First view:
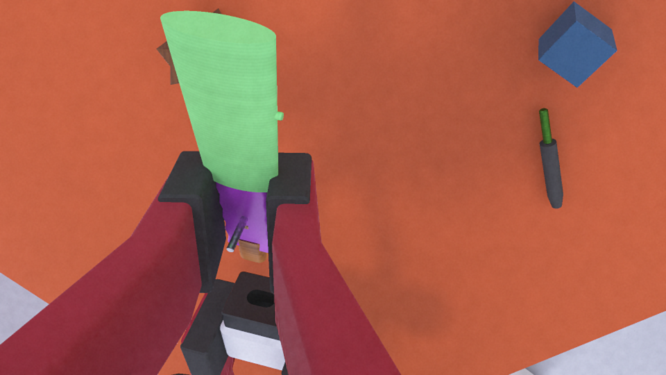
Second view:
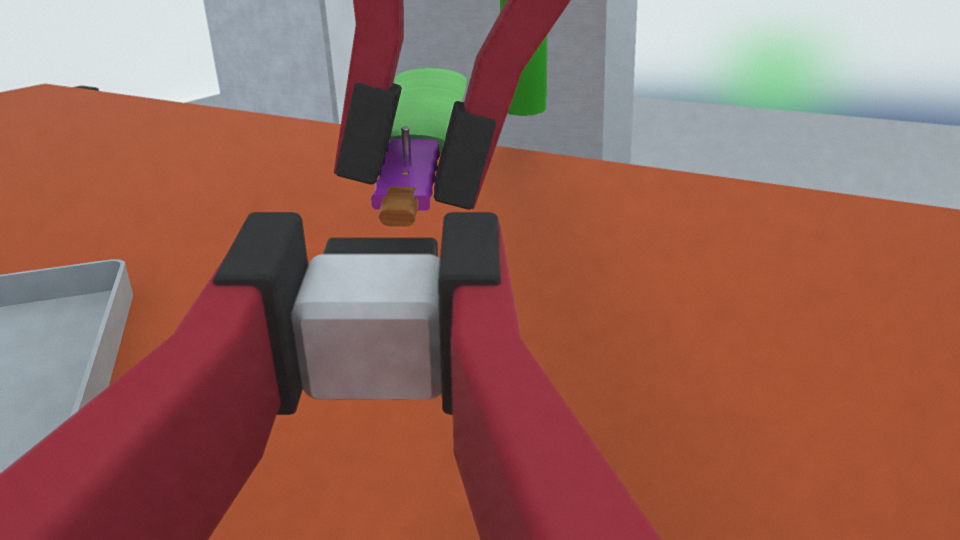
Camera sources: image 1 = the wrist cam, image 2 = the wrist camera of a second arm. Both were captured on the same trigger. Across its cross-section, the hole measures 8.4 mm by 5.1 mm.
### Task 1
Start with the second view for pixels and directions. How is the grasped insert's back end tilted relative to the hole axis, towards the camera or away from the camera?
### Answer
Towards
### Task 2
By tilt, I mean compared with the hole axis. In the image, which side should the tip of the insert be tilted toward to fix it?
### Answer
Right
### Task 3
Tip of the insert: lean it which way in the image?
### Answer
Right
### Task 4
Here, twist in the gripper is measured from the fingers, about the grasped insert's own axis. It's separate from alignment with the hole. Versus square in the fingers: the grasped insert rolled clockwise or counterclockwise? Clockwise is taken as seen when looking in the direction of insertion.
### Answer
Clockwise
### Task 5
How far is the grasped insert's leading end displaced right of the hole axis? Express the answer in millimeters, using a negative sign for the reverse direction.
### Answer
0.1
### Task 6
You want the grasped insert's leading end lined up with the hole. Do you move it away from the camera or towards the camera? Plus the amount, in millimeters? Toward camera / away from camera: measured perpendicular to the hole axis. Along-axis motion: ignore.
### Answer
Away, 0.3 mm
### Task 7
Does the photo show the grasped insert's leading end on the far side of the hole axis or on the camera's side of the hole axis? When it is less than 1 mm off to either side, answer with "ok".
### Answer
ok
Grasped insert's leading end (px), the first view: [253, 254]
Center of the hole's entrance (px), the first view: [261, 298]
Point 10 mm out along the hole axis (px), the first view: [257, 278]
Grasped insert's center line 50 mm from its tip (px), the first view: [231, 113]
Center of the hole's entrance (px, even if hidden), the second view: [385, 275]
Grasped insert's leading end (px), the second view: [396, 218]
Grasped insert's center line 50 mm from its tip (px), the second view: [423, 110]
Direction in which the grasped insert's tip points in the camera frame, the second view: [-0.05, 0.60, -0.80]
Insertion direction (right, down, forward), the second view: [0.00, 0.52, -0.85]
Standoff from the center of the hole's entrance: 20.9 mm
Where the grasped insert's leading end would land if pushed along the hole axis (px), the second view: [385, 273]
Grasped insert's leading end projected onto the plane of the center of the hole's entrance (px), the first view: [261, 299]
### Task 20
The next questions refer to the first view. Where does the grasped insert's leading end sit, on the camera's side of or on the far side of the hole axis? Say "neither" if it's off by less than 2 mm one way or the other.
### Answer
neither
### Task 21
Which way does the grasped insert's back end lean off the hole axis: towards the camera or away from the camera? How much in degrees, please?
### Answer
Towards, 5.8 deg
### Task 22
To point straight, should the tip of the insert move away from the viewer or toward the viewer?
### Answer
toward
